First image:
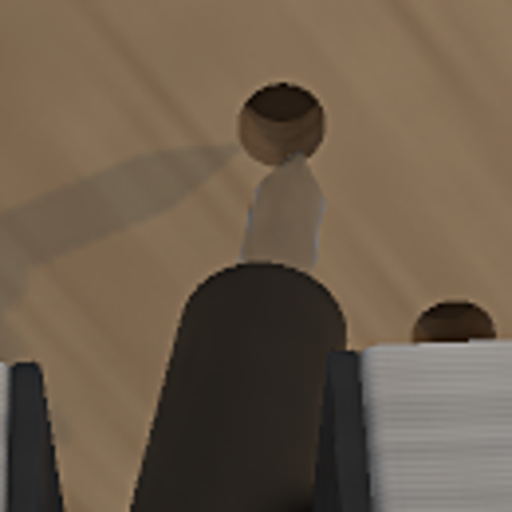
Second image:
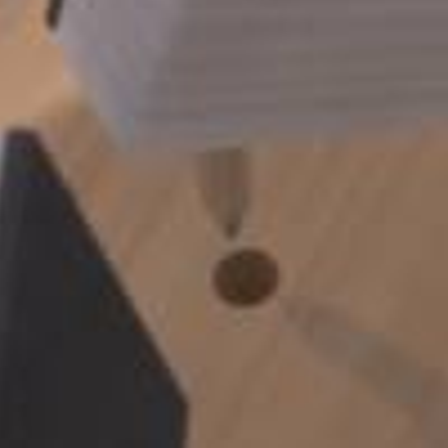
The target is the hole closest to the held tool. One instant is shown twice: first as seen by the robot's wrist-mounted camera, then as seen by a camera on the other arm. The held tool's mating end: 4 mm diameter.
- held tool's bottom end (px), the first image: [297, 154]
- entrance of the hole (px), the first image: [281, 126]
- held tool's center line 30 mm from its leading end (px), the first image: [238, 459]
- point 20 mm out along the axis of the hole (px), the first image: [276, 270]
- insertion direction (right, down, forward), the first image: [0.13, -0.57, 0.81]
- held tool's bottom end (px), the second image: [230, 236]
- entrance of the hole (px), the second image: [246, 277]
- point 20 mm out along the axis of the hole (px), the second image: [202, 124]
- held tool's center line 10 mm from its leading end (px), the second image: [224, 164]
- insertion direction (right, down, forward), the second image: [0.03, 0.50, 0.87]
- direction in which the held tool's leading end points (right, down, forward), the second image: [-0.08, 0.47, 0.88]
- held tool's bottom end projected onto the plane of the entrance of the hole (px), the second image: [240, 268]
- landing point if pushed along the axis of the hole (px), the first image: [298, 125]
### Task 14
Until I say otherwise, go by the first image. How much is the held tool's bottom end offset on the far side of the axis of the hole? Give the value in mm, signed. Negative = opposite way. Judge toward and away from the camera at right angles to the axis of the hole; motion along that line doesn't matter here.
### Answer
0.0
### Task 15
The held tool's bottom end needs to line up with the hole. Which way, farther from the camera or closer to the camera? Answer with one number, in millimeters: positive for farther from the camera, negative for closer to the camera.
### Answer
0.0
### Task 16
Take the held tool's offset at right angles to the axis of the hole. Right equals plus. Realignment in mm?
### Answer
-1.0 mm
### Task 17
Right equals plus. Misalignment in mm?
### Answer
1.0 mm
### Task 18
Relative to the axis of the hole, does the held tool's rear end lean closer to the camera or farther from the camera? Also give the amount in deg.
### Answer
farther, 4°
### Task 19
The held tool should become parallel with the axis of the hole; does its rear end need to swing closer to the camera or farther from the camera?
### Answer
closer
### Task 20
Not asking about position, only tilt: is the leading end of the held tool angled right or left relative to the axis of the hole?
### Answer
right
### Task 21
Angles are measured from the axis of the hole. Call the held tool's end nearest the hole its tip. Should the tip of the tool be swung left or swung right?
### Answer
It should be swung left.
